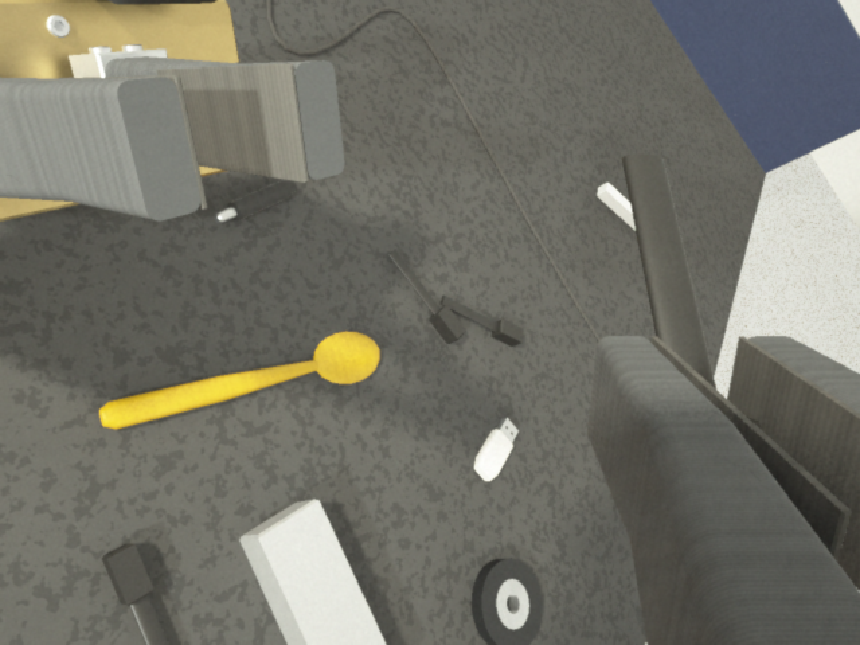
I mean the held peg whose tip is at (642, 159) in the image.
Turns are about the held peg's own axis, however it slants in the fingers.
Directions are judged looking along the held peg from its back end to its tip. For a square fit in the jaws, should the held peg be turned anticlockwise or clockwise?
anticlockwise
